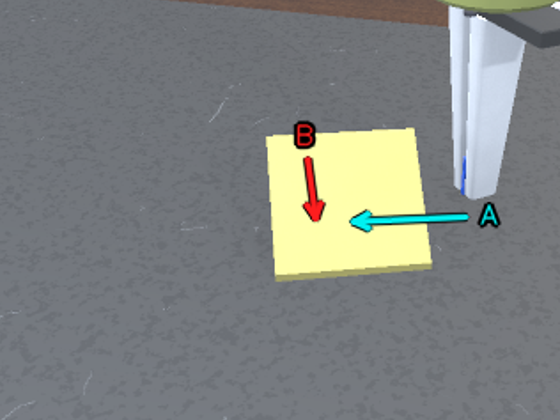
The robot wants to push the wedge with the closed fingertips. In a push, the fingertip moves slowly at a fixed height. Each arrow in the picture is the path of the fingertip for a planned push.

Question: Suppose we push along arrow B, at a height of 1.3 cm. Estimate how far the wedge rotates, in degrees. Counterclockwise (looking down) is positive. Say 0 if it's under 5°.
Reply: 48
